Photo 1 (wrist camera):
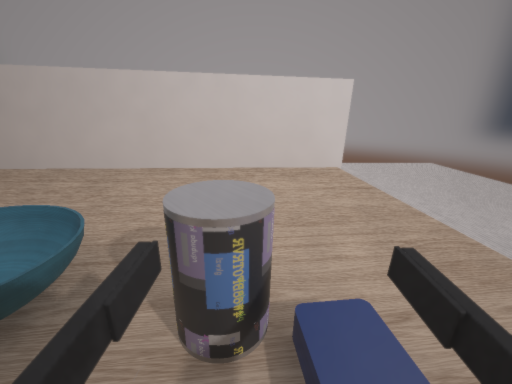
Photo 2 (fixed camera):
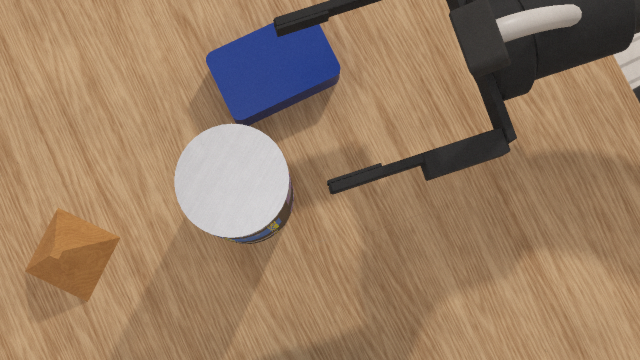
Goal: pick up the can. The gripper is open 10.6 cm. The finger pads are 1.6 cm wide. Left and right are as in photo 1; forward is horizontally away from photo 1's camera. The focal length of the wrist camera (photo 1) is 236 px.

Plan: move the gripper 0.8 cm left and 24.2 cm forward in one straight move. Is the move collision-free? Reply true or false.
false
